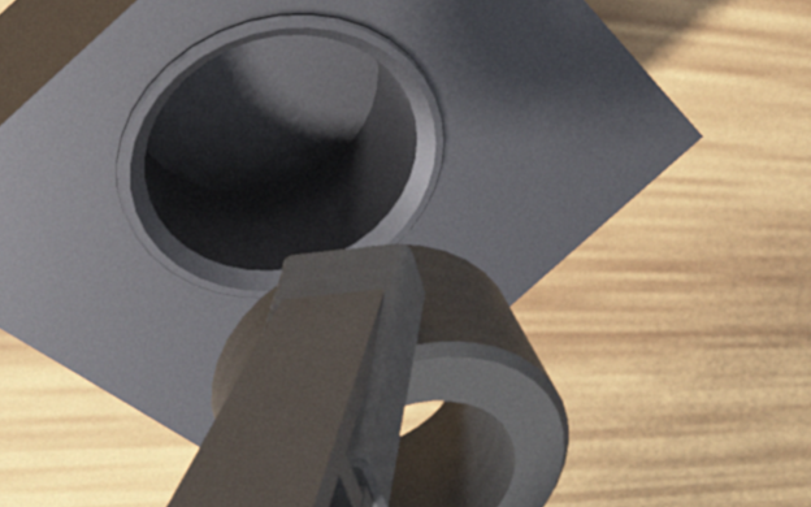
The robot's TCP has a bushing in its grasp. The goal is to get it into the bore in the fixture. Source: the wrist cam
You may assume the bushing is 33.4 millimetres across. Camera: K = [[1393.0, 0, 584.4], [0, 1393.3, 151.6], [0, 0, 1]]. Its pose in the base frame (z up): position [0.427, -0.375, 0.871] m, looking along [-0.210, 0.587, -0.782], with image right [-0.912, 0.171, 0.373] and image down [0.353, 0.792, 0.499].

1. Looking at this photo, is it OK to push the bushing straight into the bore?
Yes. It's lined up and straight, so guide it straight in.

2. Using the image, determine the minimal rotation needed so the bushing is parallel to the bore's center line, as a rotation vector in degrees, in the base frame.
[0, 0, 0]

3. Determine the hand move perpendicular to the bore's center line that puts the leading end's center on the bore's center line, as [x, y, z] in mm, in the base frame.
[-0.4, -0.4, 0.0]

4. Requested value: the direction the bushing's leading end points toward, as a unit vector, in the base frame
[0.00, 0.00, -1.00]

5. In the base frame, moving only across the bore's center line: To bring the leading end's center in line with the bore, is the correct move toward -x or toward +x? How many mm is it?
0 mm

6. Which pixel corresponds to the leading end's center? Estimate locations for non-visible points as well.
[369, 373]

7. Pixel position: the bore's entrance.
[288, 165]

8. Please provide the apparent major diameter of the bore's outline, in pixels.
279

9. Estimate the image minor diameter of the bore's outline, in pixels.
230

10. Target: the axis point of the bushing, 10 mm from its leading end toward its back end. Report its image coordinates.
[394, 434]

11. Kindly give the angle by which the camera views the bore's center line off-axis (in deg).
33.1

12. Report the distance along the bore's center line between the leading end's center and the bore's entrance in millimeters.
43 mm

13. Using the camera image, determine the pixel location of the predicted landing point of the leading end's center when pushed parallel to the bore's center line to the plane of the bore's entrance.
[286, 169]
